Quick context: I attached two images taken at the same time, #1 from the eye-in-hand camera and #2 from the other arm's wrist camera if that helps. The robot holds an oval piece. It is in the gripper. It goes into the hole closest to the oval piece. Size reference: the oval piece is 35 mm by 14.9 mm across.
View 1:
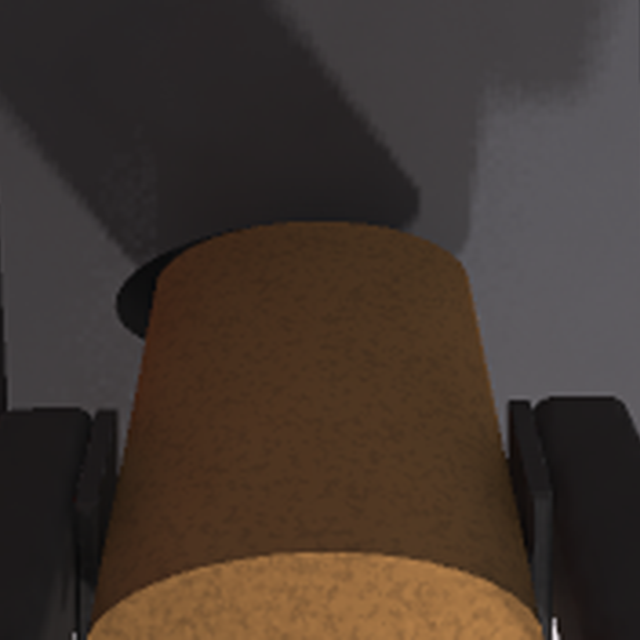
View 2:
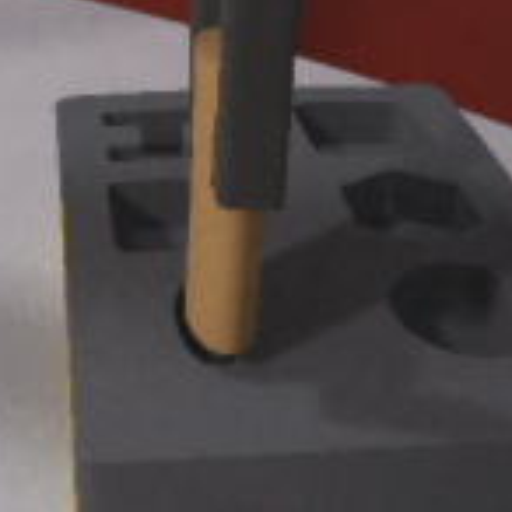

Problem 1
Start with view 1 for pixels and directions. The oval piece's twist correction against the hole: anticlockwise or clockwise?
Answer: The twist correction is anticlockwise.

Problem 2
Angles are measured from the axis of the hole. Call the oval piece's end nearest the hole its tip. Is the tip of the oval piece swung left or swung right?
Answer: It's swung right.

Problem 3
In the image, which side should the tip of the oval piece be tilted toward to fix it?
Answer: Left

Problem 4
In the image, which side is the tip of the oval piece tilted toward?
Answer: Right

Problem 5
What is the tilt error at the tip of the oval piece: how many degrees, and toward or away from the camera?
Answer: 4° away from the camera

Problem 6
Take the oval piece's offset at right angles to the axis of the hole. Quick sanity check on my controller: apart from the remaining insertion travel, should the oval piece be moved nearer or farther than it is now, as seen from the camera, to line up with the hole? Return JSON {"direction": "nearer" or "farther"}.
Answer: {"direction": "farther"}

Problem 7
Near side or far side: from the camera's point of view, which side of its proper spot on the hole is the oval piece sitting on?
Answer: Near side

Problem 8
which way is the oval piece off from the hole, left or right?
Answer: right

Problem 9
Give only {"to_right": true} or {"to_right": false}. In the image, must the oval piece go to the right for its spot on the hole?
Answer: {"to_right": false}

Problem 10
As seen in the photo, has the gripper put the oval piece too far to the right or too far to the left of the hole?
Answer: It has put it too far to the right.
